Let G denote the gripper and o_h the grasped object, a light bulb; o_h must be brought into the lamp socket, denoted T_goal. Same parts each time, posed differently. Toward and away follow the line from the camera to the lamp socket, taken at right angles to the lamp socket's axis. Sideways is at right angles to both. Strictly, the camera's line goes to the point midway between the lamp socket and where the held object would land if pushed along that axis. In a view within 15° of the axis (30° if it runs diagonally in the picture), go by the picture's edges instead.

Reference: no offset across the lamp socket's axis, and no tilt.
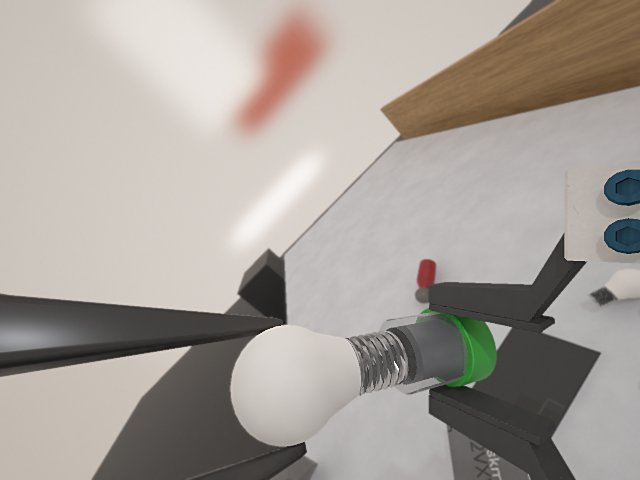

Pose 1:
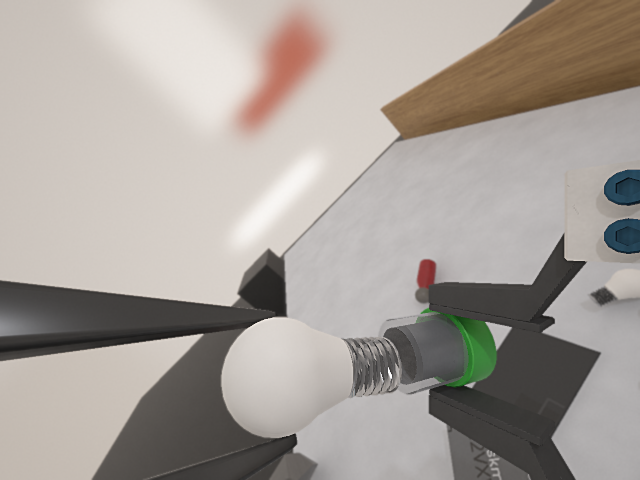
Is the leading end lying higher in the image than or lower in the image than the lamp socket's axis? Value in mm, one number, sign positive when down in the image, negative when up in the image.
+1.4
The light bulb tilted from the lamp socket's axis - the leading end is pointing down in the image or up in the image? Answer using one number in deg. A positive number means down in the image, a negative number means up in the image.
+7
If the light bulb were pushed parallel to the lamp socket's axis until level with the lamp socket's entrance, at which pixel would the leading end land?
(398, 361)
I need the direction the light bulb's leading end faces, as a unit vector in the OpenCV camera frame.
[0.92, 0.09, 0.38]
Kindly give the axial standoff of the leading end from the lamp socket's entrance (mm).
3.8 mm

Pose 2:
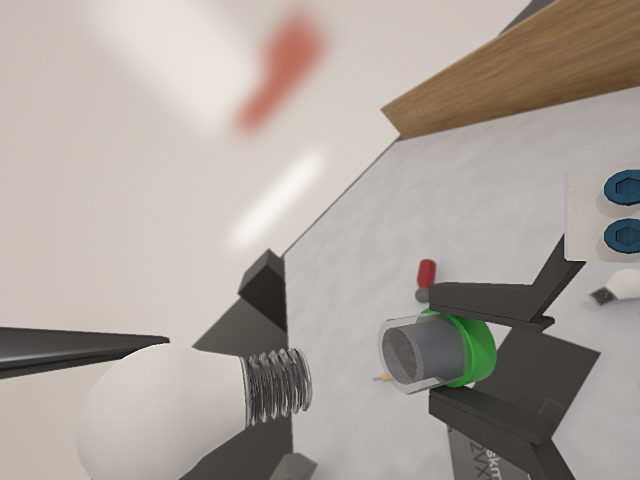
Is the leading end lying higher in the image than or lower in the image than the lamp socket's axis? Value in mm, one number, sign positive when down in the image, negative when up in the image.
0.0
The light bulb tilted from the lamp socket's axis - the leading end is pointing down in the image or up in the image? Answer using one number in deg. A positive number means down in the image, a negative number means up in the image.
0
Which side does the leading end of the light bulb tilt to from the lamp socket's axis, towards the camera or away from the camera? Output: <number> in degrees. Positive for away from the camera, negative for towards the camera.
0
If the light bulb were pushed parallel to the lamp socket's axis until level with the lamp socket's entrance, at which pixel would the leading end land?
(397, 355)
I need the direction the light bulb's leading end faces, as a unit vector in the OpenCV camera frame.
[0.92, -0.03, 0.39]
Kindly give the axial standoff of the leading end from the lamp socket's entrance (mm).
27.4 mm

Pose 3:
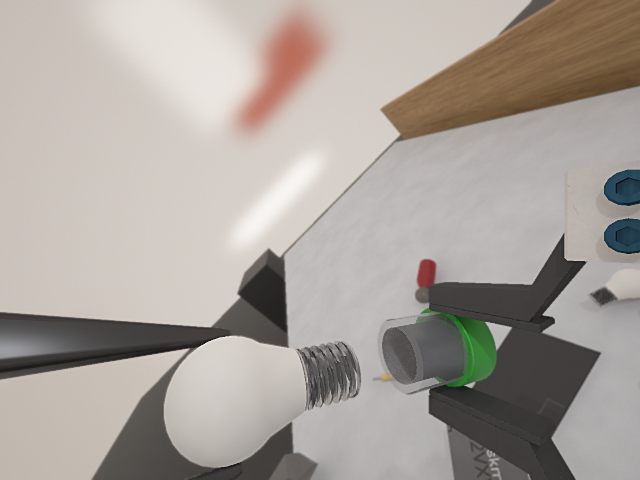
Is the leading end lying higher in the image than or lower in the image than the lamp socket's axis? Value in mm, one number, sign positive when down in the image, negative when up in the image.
+0.3
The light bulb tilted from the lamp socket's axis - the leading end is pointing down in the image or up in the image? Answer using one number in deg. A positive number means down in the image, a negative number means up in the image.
0
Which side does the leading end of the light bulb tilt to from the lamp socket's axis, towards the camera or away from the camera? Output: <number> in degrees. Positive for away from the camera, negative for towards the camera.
0
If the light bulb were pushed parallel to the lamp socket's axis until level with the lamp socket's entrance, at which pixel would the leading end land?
(394, 357)
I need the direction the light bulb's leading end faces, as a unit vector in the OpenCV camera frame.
[0.92, -0.03, 0.39]
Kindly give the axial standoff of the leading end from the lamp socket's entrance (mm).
14.4 mm

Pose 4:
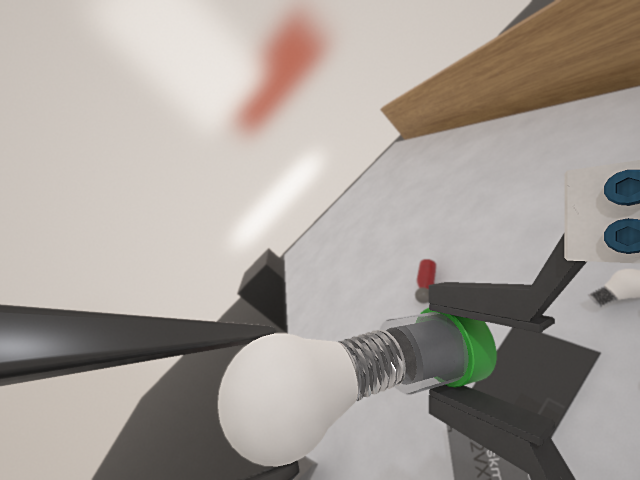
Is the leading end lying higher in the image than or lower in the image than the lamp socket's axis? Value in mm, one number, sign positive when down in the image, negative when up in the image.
-0.3
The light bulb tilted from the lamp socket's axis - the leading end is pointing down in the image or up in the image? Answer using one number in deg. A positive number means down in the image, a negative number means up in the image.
-5
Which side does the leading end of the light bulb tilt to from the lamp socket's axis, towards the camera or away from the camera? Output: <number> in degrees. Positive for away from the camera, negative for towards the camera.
+1
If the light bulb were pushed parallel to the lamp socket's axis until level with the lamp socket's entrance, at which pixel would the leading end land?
(403, 352)
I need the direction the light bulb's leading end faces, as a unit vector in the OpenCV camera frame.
[0.90, -0.10, 0.43]
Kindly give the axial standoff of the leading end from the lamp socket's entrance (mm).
4.7 mm

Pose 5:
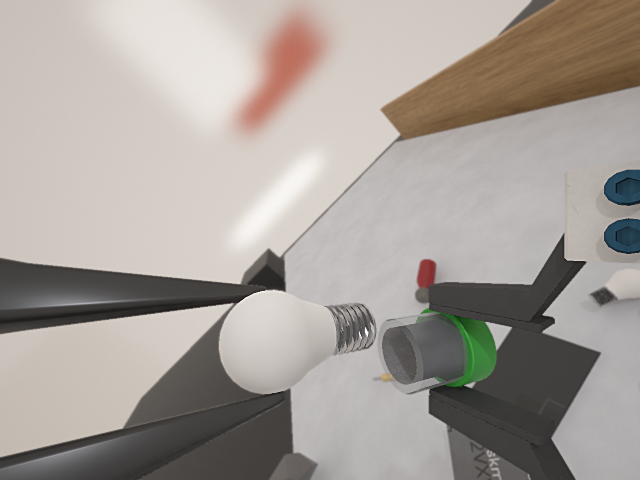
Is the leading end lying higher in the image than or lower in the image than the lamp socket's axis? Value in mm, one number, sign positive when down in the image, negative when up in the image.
-9.7
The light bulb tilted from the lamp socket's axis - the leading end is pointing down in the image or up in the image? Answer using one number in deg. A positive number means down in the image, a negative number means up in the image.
0
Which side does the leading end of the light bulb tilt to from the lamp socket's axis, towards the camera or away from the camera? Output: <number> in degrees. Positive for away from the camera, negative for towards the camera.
+8
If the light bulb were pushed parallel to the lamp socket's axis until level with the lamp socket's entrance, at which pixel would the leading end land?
(372, 323)
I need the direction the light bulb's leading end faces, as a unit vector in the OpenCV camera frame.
[0.86, 0.03, 0.51]
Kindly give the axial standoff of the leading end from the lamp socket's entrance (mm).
3.7 mm
